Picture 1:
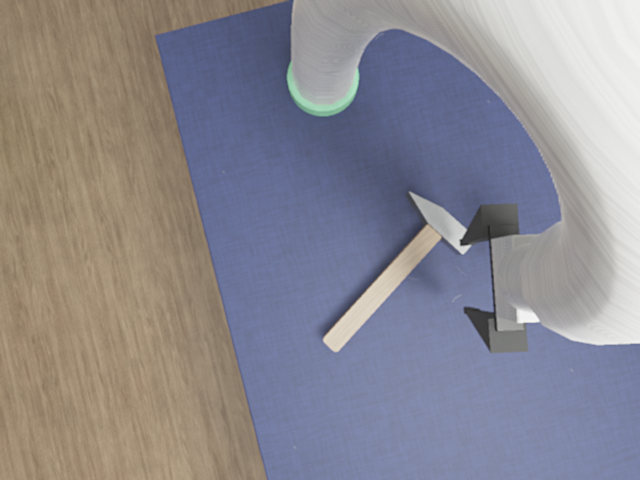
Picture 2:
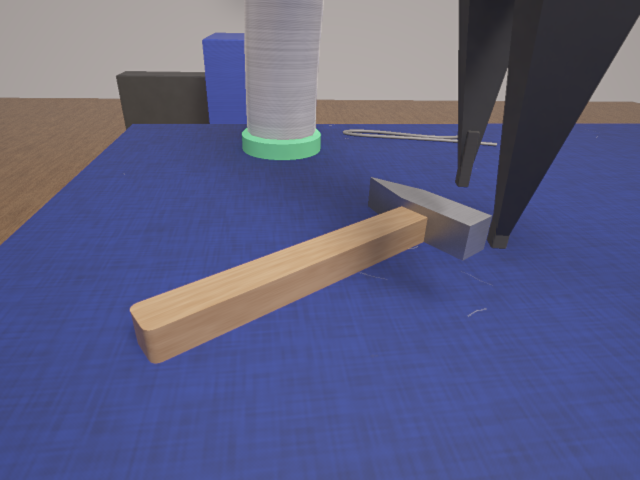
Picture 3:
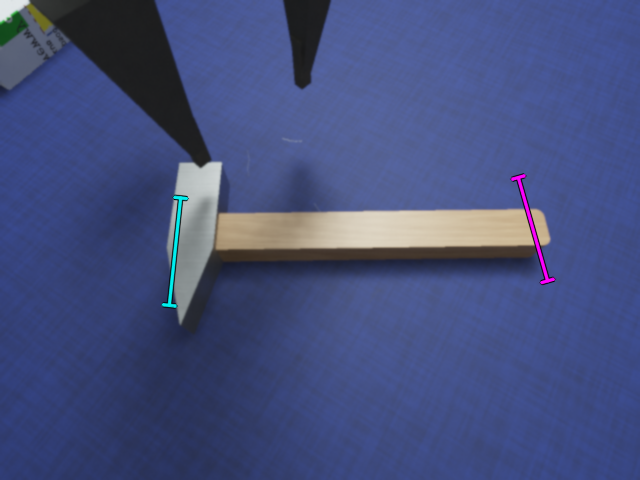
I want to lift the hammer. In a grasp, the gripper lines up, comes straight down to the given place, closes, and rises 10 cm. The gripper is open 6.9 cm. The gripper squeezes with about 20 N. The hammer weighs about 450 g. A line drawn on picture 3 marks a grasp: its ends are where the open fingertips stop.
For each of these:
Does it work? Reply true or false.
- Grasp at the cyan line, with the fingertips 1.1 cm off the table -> false
